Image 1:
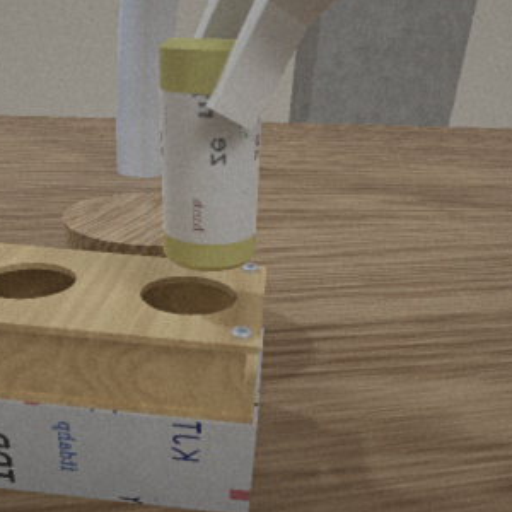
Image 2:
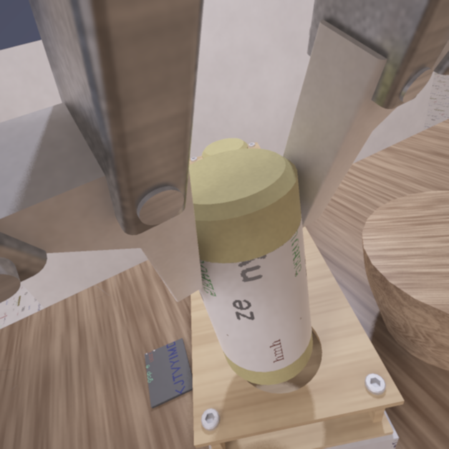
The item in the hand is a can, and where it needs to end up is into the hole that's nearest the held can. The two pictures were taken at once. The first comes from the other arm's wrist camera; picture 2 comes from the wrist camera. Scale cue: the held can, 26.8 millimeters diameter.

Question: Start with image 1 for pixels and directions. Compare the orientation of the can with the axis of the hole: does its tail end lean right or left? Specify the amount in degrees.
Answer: left, 2 degrees
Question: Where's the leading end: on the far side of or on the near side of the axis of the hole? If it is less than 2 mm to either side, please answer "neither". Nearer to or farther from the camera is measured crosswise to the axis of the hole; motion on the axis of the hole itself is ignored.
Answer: near side
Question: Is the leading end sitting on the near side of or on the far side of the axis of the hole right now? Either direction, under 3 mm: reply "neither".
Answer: near side
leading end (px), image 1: [209, 257]
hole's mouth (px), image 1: [188, 294]
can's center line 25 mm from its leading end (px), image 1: [210, 172]
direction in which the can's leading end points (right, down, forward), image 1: [-0.02, 0.88, 0.47]
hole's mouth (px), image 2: [276, 347]
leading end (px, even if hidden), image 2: [267, 343]
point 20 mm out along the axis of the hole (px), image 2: [269, 312]
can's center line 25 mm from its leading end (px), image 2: [254, 287]
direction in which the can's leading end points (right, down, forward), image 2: [0.22, 0.80, 0.56]
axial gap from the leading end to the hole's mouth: 13.9 mm
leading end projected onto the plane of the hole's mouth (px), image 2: [272, 366]
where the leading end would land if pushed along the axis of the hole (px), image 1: [207, 299]
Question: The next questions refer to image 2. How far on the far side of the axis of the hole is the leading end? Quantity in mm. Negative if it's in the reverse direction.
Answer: -6.4
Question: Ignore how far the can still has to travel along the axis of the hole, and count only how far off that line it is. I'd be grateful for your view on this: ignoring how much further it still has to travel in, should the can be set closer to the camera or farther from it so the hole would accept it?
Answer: farther
